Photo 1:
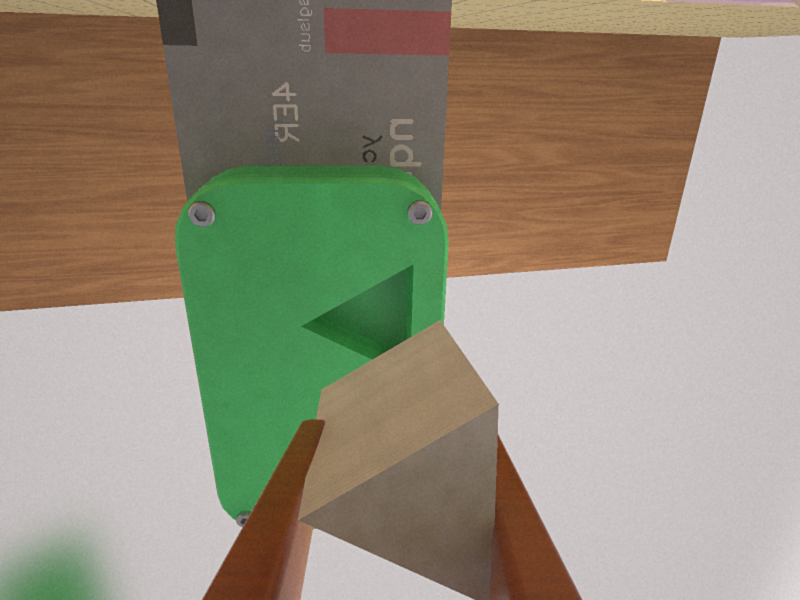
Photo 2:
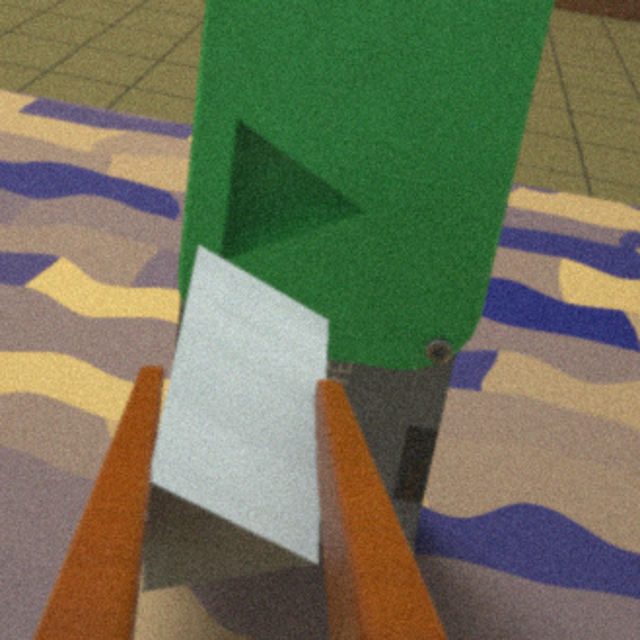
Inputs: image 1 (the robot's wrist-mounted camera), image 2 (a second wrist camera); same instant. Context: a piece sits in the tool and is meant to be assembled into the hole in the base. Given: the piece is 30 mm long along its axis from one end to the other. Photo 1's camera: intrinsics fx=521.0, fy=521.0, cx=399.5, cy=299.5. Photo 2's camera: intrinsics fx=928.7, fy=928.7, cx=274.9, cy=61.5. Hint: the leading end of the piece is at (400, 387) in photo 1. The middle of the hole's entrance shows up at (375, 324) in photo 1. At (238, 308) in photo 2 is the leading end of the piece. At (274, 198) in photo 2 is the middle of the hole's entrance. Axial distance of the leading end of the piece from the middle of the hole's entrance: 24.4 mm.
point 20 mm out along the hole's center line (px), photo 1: (381, 386)
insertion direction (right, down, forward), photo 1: [-0.09, -0.42, 0.90]
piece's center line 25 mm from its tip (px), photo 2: (209, 500)
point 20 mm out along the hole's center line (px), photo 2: (263, 272)
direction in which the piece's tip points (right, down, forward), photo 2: [0.08, -0.54, 0.84]
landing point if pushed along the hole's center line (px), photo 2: (255, 212)
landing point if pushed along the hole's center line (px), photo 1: (388, 310)

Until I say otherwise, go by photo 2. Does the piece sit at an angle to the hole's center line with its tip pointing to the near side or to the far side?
near side
